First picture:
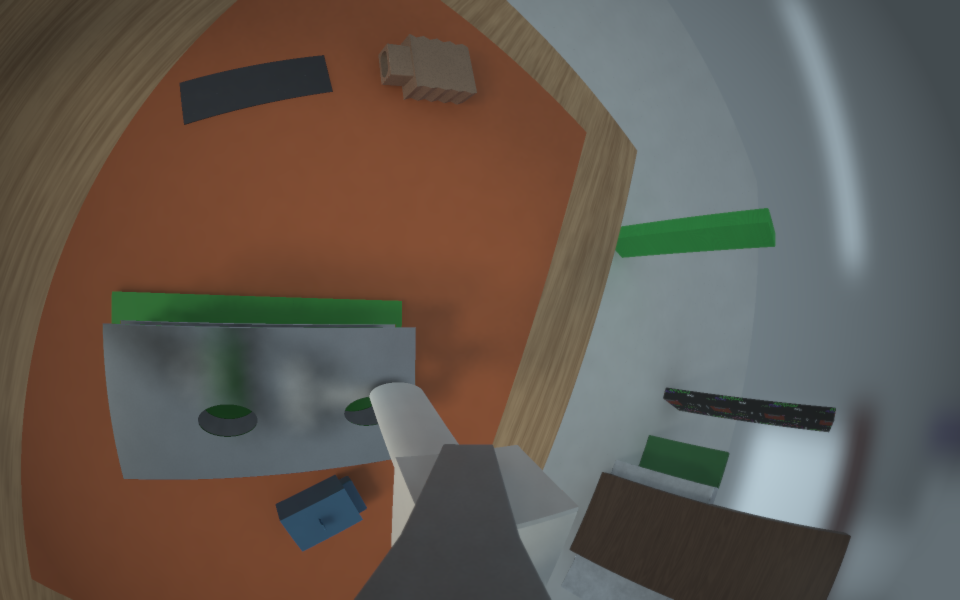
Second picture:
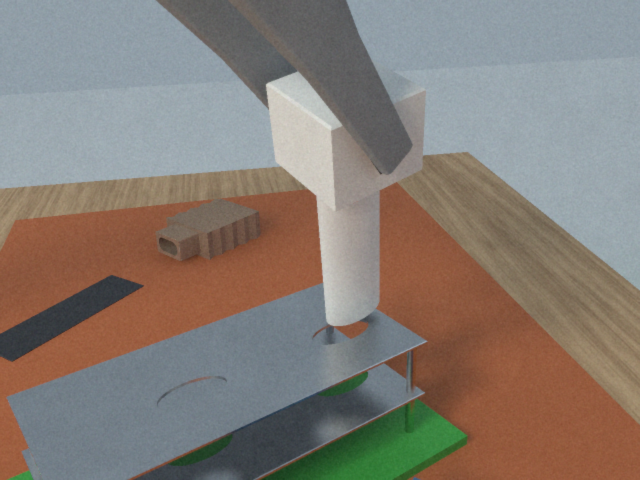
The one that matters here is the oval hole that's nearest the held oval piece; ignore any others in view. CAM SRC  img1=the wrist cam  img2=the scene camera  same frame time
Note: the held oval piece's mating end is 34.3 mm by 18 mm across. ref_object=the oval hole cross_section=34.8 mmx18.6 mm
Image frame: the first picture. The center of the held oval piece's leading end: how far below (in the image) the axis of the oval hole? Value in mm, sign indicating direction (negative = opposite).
-8.8
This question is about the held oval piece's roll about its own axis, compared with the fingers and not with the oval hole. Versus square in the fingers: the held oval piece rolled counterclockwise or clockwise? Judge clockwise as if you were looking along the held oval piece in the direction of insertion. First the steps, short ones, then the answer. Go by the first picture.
Across its tip, its midline runs from [370, 395] to [423, 395]
Square in the fingers, that would run from [370, 397] to [423, 393]
So it's rolled about 4° clockwise
Answer: Clockwise
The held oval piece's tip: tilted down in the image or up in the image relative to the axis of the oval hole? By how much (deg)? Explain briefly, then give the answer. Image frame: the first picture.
Tip at [397, 395]
50 mm back along its center line: [419, 439]
If it were straight, that would be at [438, 418]
The difference has a component of 19.5 px down in the image
At about 1.88 px/mm, that's 19.5 / 1.88 = 10.4 mm
Its back end leans asin(10.4 / 50) = 12° that way, so its tip points up in the image
Answer: 12 degrees up
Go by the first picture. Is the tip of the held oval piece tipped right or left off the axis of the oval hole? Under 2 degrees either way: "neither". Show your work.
Tip at [397, 395]
50 mm back along its center line: [419, 439]
If it were straight, that would be at [438, 418]
The difference has a component of 17.8 px left
At about 1.81 px/mm, that's 17.8 / 1.81 = 9.8 mm
Its back end leans asin(9.8 / 50) = 11° that way, so its tip points right
Answer: Right
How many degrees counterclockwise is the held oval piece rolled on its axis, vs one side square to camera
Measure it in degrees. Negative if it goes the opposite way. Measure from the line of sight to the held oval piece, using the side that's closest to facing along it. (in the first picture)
-27
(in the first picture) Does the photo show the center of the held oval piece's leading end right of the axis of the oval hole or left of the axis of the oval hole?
Right
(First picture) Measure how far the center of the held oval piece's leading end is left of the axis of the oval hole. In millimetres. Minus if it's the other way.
-15.8
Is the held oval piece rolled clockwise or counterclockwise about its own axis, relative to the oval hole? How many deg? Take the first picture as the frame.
1 degree clockwise
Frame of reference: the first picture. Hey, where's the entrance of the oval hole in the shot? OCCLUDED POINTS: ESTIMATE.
[371, 411]
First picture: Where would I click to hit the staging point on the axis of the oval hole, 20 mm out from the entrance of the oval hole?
[383, 420]
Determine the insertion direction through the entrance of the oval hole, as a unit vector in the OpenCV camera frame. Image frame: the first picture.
[-0.59, 0.00, 0.80]
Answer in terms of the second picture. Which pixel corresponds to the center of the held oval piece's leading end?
[353, 308]
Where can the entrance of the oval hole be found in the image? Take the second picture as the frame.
[340, 331]
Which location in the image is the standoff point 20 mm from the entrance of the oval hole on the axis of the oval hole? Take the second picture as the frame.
[340, 298]
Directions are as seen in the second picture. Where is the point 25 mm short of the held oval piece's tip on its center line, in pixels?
[351, 276]
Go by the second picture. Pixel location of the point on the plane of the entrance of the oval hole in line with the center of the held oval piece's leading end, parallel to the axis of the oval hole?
[353, 314]
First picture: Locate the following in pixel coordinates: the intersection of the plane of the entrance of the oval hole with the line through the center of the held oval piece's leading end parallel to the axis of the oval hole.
[394, 394]
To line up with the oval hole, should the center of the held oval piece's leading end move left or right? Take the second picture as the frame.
Left
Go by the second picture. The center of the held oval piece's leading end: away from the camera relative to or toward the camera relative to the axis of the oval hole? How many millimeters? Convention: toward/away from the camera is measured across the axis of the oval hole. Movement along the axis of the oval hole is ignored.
16.7 mm away
